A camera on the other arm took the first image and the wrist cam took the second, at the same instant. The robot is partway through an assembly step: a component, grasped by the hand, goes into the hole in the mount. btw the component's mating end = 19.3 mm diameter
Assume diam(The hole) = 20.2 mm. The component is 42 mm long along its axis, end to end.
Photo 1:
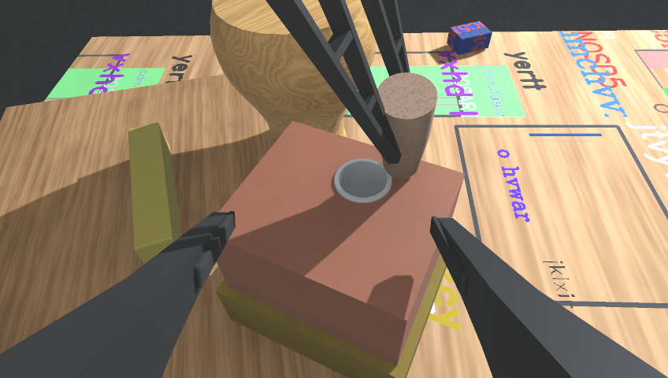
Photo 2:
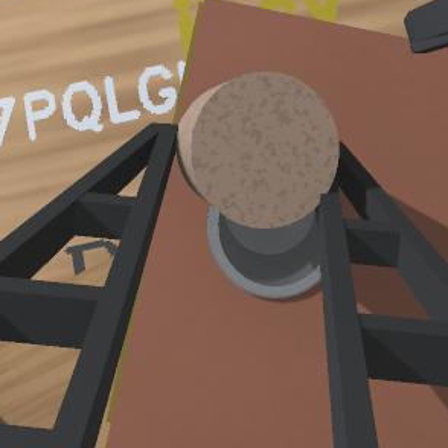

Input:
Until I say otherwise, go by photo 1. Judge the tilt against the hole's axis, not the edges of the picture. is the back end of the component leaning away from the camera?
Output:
no
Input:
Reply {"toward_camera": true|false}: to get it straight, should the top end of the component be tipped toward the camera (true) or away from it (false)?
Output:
{"toward_camera": false}
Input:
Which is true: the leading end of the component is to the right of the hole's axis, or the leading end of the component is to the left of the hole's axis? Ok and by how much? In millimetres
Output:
right, 15.5 mm
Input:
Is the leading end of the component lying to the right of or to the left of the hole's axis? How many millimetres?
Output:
right, 15.5 mm
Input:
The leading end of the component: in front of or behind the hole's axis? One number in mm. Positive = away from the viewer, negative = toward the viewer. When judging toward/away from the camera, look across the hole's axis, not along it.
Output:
8.6
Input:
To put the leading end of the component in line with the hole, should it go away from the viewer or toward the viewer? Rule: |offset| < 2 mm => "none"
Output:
toward
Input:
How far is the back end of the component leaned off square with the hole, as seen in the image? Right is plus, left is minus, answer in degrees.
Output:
-2°
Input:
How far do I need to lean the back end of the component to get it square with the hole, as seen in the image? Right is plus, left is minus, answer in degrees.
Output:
2°
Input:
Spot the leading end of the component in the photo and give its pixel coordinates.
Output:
(401, 163)
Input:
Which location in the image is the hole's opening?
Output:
(362, 178)
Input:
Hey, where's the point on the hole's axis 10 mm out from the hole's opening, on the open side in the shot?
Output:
(363, 162)
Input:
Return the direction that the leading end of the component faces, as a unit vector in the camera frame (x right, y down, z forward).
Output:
[0.09, 0.49, 0.87]
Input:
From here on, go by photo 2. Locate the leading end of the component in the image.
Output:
(216, 142)
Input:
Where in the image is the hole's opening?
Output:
(275, 225)
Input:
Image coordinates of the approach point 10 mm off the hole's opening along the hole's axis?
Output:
(277, 231)
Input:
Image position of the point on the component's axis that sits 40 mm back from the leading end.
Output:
(262, 148)
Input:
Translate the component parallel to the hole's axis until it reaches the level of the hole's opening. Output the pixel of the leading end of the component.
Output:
(216, 142)
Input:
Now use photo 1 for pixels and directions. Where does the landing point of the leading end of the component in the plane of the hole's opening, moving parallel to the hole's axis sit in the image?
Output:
(400, 165)
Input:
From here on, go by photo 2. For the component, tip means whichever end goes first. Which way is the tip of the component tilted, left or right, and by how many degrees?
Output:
Left, 11 degrees
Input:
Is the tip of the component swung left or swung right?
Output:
It's swung left.
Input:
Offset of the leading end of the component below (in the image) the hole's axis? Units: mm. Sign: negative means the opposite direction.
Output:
-14.2
